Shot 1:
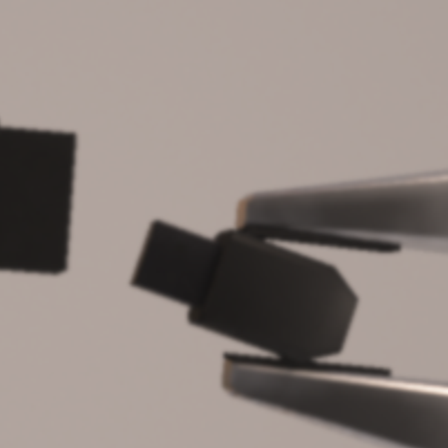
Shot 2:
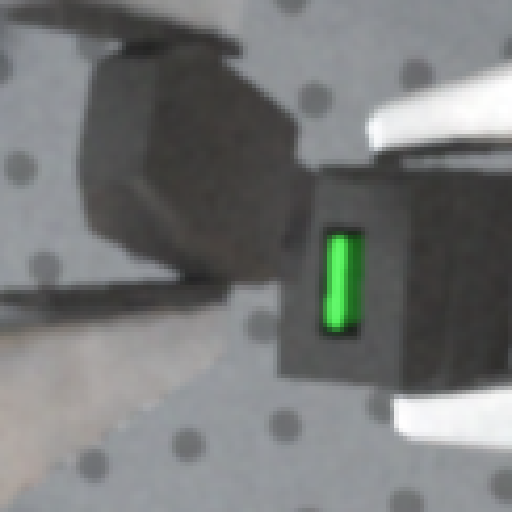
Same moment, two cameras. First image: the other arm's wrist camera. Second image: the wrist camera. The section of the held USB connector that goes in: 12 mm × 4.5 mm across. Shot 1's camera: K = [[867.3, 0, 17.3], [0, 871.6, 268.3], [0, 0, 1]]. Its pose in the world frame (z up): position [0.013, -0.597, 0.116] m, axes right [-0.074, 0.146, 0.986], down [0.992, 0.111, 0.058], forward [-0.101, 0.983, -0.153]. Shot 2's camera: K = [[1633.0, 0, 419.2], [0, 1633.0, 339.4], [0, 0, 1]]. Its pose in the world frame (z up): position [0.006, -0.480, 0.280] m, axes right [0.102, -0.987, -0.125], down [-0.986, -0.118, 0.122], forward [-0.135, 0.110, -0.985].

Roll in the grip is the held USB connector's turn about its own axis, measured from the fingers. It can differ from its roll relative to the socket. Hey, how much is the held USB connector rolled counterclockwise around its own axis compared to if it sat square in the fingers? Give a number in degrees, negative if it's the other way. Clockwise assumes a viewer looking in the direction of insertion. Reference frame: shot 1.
0
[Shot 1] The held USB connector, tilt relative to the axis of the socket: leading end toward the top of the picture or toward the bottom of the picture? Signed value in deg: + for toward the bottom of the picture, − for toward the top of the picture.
-15
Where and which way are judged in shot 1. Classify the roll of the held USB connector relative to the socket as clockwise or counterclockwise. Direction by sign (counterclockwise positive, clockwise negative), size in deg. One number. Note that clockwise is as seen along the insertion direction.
0
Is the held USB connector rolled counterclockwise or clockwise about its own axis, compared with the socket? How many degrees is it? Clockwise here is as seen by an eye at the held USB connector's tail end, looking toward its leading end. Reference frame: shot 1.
0 degrees
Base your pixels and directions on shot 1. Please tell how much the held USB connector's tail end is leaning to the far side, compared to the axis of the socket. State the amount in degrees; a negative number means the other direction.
-1
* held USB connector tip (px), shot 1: [142, 252]
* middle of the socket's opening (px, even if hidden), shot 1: [67, 207]
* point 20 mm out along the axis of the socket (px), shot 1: [182, 217]
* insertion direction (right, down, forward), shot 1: [-1.00, -0.08, -0.05]
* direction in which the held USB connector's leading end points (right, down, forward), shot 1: [-0.94, -0.34, -0.04]
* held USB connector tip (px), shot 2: [290, 227]
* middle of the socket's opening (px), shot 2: [341, 282]
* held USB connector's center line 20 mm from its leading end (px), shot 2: [207, 176]
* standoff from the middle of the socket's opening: 13.6 mm
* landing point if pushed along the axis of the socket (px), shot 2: [338, 223]
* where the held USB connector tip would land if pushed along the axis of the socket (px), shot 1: [64, 245]
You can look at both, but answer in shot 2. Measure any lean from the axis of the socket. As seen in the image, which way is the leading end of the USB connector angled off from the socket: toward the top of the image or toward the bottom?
bottom
